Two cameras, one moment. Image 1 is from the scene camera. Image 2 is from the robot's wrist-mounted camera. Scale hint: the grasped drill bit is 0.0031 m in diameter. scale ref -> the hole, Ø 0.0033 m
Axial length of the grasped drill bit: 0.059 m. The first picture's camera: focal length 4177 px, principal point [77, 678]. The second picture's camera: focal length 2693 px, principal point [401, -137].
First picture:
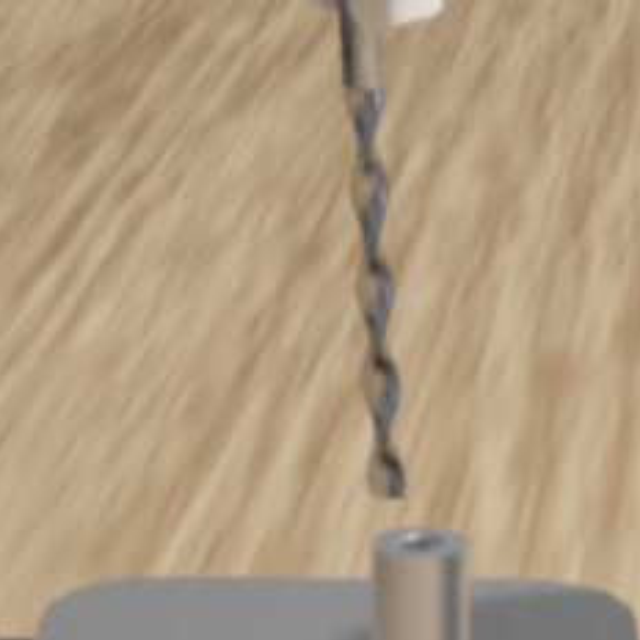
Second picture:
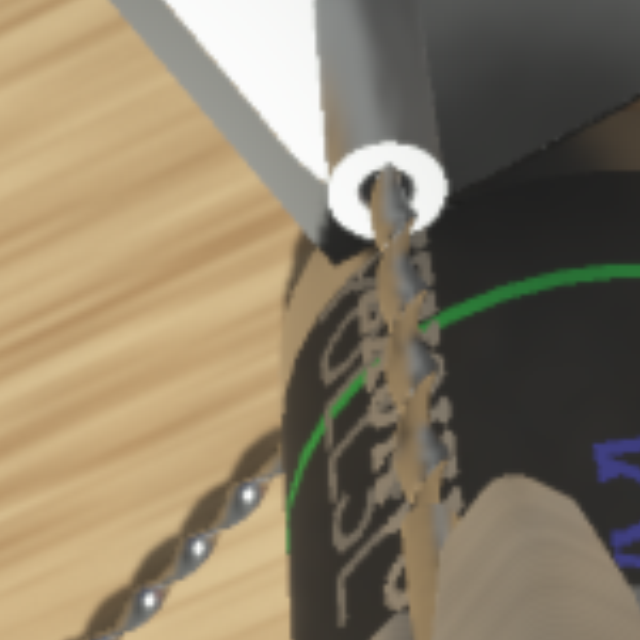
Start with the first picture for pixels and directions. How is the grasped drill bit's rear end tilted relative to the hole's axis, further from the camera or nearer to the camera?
further
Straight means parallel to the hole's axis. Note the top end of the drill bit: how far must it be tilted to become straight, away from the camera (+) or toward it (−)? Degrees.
-2°
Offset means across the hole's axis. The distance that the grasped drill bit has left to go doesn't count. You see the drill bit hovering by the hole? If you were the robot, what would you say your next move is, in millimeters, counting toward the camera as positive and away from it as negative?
+1.7 mm
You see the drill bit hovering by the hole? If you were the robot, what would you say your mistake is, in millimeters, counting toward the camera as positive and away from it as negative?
-1.7 mm
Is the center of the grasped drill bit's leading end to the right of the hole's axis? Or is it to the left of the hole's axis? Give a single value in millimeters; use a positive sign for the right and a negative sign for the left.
-2.6
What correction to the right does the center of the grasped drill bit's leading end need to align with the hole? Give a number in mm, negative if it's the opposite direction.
2.6
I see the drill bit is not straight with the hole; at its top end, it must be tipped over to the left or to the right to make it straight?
It must be tipped to the right.
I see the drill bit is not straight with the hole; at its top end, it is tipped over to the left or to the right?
It is tipped to the left.
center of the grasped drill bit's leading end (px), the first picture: [386, 496]
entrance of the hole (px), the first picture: [419, 542]
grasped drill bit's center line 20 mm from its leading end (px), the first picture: [372, 247]
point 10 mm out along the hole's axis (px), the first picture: [420, 419]
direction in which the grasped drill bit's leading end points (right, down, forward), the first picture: [0.08, 0.94, 0.32]
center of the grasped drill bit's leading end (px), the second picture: [390, 182]
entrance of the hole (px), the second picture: [387, 191]
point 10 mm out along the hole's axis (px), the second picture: [398, 289]
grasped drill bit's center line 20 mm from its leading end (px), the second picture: [413, 377]
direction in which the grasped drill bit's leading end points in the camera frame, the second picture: [-0.07, -0.45, 0.89]
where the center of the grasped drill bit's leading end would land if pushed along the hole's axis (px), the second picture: [386, 152]
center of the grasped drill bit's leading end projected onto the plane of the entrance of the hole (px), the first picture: [386, 534]
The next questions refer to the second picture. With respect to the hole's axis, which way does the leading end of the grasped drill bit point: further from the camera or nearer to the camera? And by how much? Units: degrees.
4° further
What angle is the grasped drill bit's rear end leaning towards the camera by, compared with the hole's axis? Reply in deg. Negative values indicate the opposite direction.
4
